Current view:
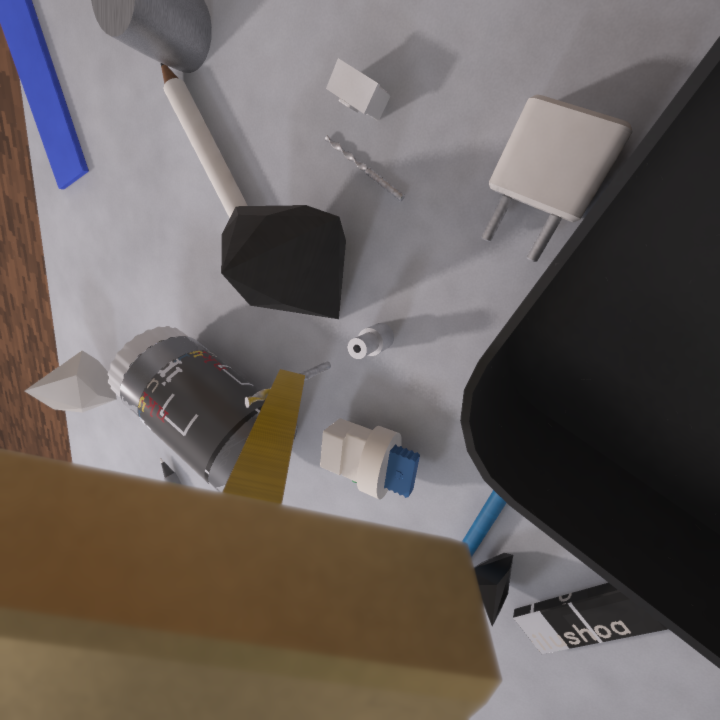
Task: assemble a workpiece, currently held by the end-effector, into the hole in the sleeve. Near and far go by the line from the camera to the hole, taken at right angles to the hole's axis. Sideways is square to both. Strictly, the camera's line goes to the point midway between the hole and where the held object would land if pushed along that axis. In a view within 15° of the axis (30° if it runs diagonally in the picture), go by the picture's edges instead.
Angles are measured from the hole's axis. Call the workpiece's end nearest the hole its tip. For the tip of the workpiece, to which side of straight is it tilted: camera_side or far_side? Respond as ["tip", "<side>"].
["tip", "far_side"]
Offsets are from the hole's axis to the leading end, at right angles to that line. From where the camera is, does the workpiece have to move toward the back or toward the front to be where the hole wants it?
front
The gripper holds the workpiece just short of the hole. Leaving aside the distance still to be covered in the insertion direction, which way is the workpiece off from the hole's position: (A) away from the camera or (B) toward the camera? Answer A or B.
A
